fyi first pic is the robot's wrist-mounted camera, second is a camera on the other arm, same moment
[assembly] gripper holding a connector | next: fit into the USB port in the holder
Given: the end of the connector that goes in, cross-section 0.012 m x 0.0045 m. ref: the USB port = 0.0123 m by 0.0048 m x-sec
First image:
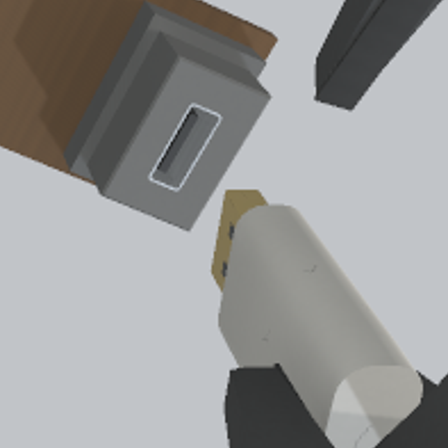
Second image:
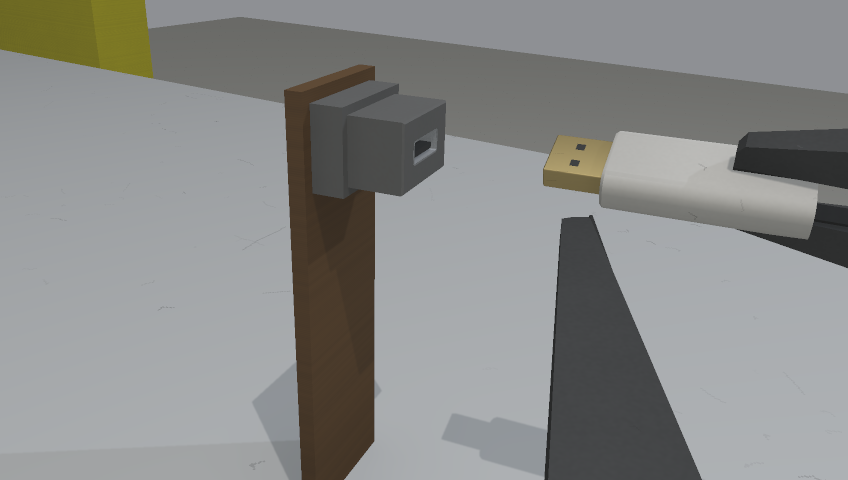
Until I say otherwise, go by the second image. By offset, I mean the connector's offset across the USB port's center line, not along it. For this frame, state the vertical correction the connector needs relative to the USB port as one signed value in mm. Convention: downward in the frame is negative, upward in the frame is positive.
-1 mm

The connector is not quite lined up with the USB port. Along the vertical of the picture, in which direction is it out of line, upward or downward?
Upward

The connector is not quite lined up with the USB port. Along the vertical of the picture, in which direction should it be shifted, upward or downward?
Downward

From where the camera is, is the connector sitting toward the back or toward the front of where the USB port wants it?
back
